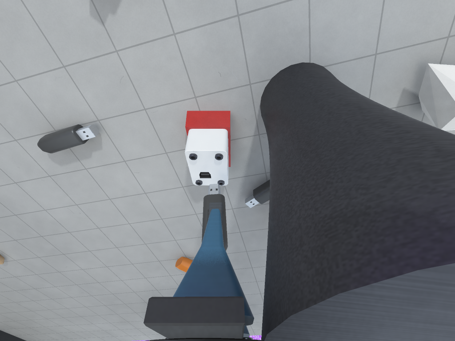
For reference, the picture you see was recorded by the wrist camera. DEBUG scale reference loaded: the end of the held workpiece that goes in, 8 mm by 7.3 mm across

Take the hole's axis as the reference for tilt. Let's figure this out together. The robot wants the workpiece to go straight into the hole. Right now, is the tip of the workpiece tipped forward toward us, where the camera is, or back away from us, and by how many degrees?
Back away from us, 13.8 degrees.
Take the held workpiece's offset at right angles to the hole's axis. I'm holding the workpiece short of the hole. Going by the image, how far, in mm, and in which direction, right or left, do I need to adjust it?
7.4 mm, left
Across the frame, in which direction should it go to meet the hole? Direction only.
left
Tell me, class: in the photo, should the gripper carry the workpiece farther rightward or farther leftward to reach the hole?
It should carry it farther leftward.
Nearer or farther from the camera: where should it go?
farther
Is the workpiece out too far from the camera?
No
